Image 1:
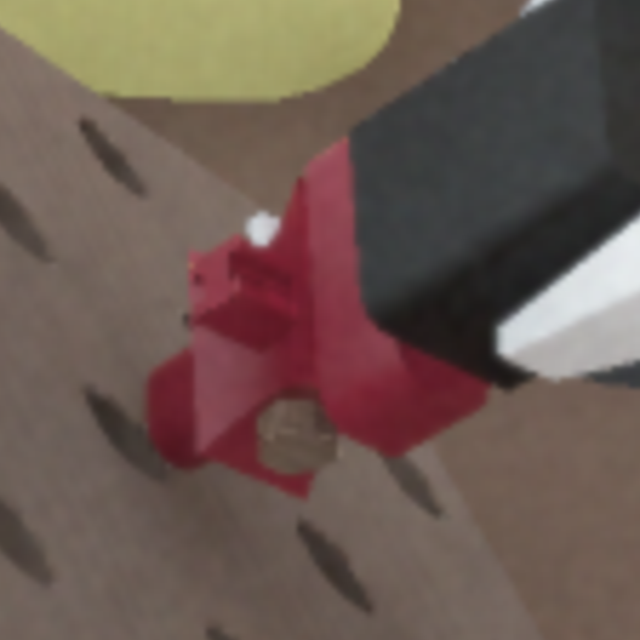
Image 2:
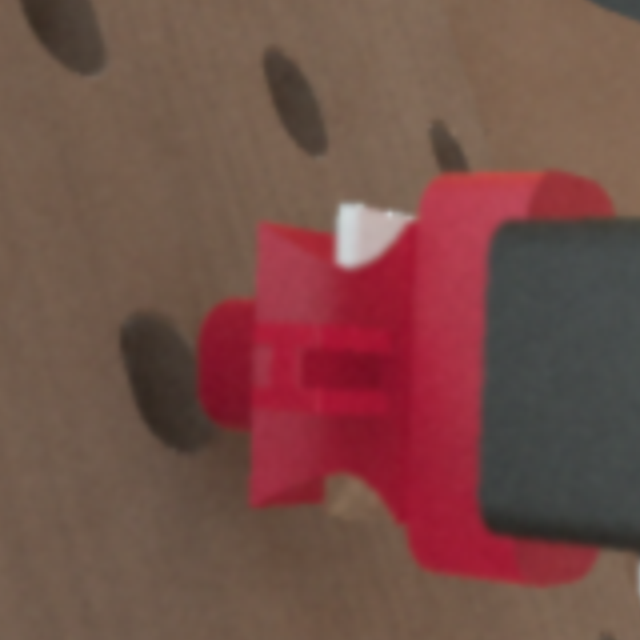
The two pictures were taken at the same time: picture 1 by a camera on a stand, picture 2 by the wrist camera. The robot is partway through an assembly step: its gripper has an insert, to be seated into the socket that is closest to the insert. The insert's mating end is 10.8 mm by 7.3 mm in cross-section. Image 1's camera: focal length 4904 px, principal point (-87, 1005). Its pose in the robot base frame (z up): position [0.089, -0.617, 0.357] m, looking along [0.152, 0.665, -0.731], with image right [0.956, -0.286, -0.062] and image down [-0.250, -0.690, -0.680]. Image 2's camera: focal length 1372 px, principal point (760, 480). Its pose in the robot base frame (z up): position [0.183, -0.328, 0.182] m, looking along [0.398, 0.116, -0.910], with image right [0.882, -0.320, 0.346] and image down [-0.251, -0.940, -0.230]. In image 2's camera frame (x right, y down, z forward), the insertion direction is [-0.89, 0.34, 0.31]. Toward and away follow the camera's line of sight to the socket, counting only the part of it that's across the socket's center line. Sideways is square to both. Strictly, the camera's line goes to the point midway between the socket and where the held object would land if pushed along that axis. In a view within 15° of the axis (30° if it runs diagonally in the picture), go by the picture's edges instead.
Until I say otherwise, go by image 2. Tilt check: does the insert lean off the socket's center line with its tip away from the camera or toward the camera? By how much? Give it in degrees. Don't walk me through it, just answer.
Away, 16°

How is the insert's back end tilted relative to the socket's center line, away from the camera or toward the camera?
Toward

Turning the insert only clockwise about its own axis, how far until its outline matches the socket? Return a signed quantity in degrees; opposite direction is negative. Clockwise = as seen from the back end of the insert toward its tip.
1

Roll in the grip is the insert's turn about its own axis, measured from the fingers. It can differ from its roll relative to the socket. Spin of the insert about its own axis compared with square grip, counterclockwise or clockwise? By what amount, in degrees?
0°

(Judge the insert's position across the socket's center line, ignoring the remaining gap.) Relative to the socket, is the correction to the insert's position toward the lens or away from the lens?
Toward the lens

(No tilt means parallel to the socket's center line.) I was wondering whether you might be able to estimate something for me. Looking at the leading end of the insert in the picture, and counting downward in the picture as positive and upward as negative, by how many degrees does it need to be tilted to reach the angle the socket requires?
+20°

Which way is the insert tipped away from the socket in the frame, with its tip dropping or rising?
rising
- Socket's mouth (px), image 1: (126, 434)
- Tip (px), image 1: (174, 419)
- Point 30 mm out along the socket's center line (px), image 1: (360, 200)
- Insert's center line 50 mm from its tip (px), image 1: (579, 167)
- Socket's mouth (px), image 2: (172, 383)
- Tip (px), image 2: (232, 364)
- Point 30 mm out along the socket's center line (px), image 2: (480, 235)
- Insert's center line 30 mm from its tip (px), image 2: (532, 380)
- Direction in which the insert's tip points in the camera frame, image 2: [-0.89, -0.08, 0.45]
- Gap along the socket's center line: 3 mm
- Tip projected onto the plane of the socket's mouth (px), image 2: (200, 379)
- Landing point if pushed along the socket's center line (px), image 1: (148, 445)

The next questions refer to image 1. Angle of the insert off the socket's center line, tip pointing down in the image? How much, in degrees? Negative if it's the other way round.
-10

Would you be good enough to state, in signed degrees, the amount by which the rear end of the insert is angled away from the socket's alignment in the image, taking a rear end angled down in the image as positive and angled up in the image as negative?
+10°
